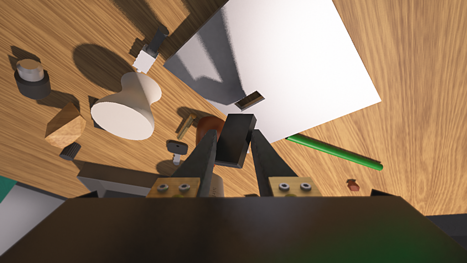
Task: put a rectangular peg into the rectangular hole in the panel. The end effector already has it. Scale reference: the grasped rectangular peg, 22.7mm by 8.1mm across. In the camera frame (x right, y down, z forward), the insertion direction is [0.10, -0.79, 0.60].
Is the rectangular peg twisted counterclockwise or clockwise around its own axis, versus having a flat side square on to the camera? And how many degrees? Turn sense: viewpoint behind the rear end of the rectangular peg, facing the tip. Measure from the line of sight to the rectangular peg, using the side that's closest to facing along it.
Counterclockwise, 32.4°

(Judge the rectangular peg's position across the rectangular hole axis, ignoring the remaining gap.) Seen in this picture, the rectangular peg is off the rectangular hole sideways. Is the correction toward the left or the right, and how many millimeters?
Toward the right, 3.7 mm

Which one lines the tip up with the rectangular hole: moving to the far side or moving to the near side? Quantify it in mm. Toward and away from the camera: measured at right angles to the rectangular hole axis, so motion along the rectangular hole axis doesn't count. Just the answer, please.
Near side, 3.2 mm

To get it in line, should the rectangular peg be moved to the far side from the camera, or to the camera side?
To the camera side, 3.2 mm.

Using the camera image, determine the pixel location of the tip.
[242, 115]

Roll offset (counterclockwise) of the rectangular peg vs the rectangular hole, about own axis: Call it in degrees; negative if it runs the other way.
-19.8

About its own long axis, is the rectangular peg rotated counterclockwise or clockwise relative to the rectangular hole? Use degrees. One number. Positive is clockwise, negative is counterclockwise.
+19.8

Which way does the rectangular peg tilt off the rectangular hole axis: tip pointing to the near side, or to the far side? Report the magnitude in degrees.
Near side, 9.6°

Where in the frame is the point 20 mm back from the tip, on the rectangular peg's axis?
[235, 137]

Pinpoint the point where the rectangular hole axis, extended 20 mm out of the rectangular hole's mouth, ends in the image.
[246, 120]

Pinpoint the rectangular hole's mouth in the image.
[248, 101]

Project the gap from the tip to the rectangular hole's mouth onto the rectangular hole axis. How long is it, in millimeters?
13.4 mm

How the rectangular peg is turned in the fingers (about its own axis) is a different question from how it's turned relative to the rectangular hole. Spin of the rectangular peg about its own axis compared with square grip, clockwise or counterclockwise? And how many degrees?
Counterclockwise, 24.3°
